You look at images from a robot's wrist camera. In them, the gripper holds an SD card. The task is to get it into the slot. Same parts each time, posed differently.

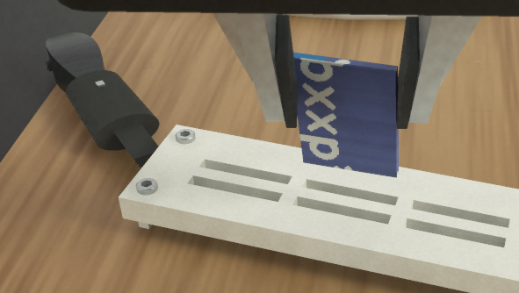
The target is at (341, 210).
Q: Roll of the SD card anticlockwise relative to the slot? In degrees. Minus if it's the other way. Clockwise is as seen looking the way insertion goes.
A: 0

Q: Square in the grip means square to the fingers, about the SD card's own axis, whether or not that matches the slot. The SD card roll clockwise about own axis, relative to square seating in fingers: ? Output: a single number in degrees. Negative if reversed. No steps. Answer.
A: 16
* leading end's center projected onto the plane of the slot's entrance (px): (349, 209)
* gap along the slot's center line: 13.5 mm

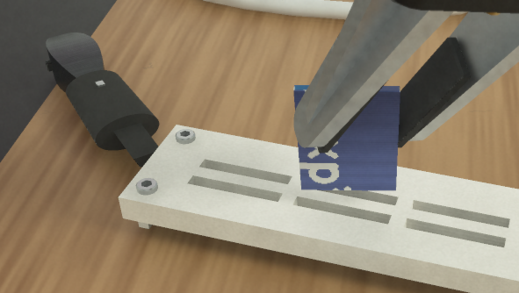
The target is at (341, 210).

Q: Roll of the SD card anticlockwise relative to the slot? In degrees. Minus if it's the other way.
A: 15

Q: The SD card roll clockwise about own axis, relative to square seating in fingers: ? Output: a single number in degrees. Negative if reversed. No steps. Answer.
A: 26
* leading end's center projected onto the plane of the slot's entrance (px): (348, 206)
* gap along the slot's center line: 6.2 mm

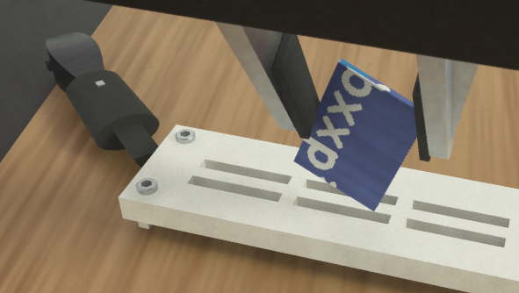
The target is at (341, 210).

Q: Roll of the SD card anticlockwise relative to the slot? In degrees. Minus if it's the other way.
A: -8

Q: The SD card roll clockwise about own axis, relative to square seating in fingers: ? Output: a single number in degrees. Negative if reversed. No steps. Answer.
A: 8
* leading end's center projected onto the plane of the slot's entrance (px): (334, 208)
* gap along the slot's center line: 7.8 mm

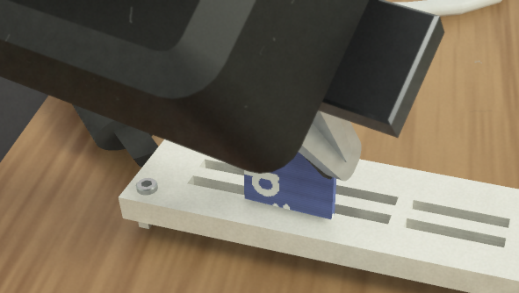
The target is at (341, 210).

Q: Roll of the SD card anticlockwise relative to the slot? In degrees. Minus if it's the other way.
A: -3

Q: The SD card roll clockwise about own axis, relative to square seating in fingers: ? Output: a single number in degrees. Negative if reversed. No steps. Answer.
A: -9
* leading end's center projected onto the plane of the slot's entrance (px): (289, 210)
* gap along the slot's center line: 1.1 mm
